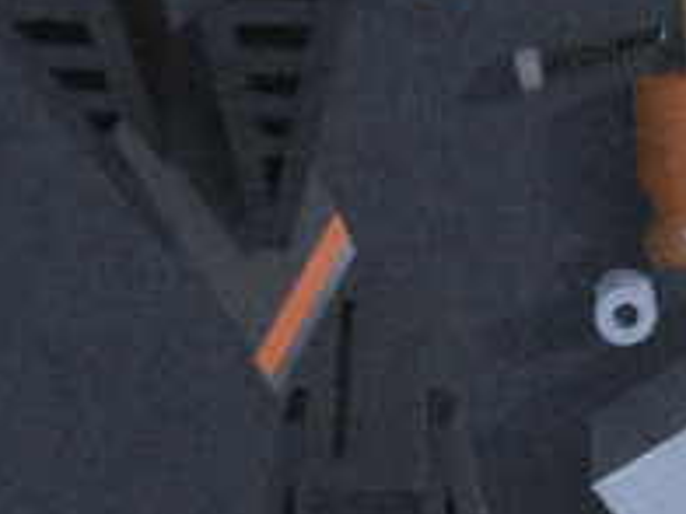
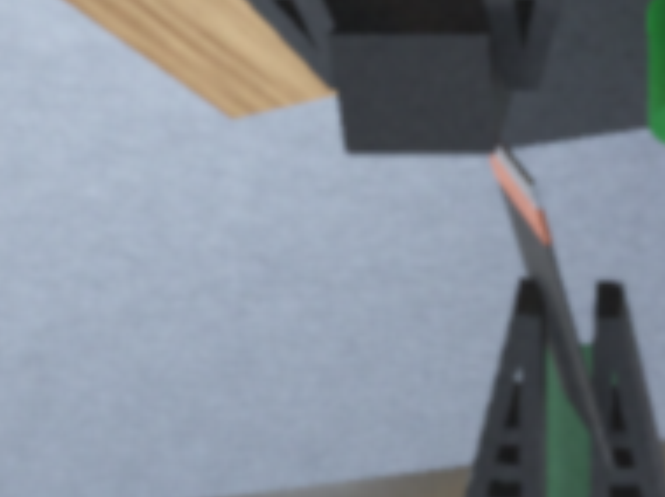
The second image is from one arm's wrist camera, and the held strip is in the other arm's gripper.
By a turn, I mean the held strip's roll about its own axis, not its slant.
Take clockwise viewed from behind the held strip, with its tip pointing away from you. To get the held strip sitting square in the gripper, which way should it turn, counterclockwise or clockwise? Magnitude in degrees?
counterclockwise, 23 degrees
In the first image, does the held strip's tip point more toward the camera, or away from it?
away
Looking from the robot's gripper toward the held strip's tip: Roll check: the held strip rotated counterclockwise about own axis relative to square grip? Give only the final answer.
no
